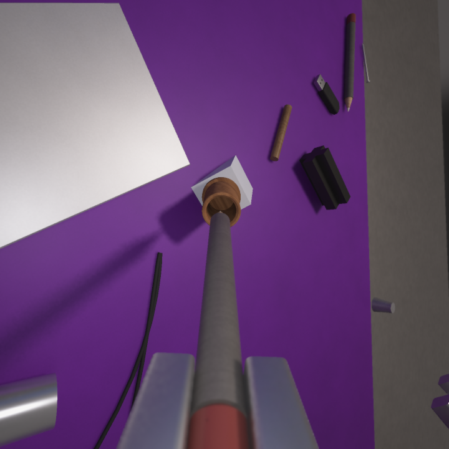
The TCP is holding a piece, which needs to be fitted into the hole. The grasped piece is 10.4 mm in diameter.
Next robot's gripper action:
It's lined up and straight, so guide it straight in.
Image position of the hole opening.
(221, 211)
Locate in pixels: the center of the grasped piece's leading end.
(220, 211)
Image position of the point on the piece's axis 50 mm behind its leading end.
(219, 252)
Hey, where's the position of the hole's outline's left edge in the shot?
(206, 211)
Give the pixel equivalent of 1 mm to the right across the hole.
1.7
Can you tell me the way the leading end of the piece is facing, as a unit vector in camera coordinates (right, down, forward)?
[-0.01, -0.37, 0.93]
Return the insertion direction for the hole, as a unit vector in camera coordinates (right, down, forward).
[-0.01, -0.37, 0.93]
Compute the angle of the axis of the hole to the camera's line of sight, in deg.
19.2°
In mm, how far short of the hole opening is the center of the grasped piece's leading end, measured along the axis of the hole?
3.9 mm
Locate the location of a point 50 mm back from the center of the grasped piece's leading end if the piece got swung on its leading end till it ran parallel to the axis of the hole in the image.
(219, 252)
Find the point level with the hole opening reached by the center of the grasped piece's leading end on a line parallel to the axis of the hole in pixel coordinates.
(220, 209)
